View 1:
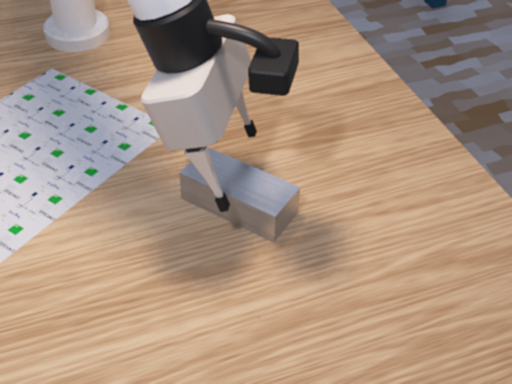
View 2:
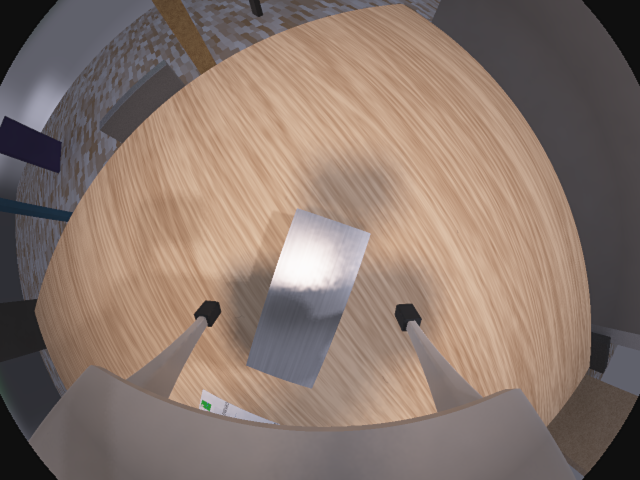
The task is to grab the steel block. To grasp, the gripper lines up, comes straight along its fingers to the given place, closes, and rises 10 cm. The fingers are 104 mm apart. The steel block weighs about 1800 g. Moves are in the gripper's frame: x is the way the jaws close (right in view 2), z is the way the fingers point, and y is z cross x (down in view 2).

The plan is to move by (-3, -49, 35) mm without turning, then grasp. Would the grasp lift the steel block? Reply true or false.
false

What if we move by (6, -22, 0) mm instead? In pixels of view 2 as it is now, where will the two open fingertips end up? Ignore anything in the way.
(222, 274) and (410, 275)

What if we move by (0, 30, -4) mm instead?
(228, 346) and (388, 350)

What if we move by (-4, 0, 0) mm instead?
(215, 306) and (389, 310)

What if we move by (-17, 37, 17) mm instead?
(219, 332) and (357, 338)
